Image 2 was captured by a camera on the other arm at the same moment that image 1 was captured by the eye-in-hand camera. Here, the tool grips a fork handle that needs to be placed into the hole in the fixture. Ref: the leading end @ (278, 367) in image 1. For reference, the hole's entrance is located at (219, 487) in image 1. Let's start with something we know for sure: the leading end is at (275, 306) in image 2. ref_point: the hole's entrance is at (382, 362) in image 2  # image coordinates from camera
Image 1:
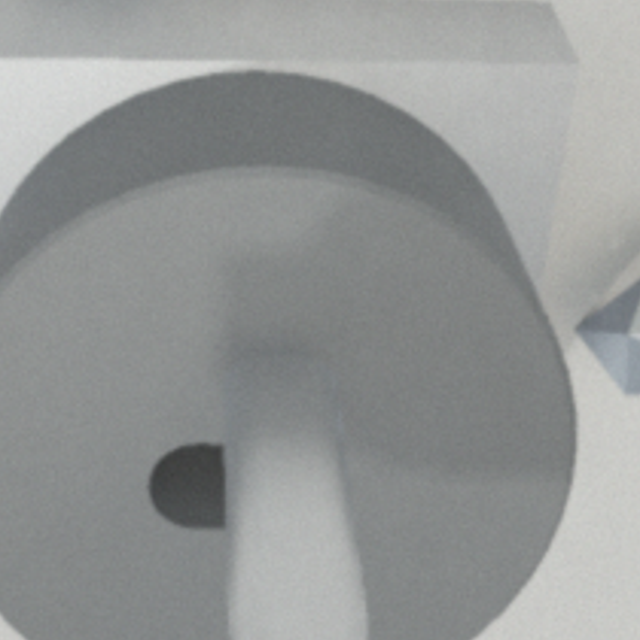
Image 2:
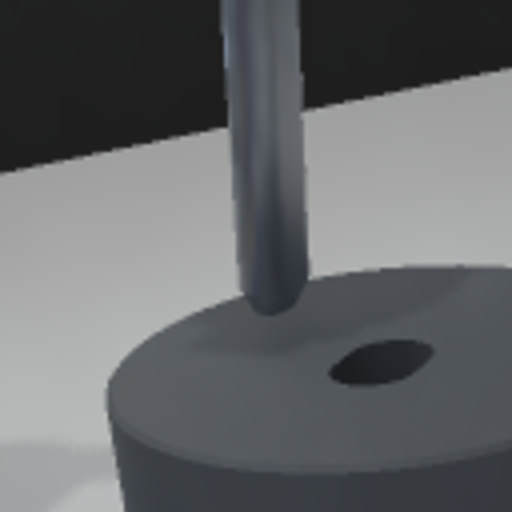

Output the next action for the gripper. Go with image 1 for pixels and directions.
Swing the fork handle's rear end 5° towards the camera, pivoting on its leading end. Shift the fork handle 8 mm left and 19 mm away from the camera. Then guide it straight in.
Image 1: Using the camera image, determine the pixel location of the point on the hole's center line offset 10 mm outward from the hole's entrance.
(221, 530)
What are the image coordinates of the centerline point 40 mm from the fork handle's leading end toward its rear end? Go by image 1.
(295, 592)
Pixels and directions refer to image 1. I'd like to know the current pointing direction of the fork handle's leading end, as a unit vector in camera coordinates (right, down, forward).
[0.03, -0.66, 0.75]
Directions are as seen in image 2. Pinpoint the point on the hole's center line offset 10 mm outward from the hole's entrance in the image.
(374, 295)
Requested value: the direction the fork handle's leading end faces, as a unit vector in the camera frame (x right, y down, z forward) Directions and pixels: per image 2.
[-0.01, 0.90, 0.43]
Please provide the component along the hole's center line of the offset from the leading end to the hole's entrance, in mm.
5 mm
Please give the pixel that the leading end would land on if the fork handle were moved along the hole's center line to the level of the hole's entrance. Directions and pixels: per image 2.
(280, 338)
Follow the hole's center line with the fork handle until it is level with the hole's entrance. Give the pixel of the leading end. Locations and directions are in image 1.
(276, 347)
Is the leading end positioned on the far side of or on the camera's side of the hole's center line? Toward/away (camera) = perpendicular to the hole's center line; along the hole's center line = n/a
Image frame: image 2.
far side
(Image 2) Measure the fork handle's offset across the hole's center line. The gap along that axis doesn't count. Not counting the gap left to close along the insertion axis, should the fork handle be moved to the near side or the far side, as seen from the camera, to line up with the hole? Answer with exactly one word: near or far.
near
